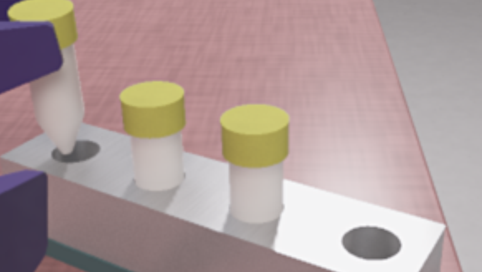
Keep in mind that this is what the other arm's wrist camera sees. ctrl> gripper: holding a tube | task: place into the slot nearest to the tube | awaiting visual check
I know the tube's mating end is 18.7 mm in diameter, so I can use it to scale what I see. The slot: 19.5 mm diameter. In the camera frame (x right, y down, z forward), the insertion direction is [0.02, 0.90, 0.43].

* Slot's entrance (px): (76, 151)
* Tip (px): (66, 150)
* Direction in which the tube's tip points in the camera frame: [0.01, 0.86, 0.51]
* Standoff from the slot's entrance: 0.4 mm
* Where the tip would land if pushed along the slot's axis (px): (66, 151)
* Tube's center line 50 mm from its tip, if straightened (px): (48, 32)
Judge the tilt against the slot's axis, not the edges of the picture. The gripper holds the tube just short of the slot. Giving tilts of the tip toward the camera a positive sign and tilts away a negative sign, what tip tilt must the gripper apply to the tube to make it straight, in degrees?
+5°
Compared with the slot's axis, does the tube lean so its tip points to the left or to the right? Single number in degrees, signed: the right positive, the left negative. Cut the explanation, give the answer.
+1
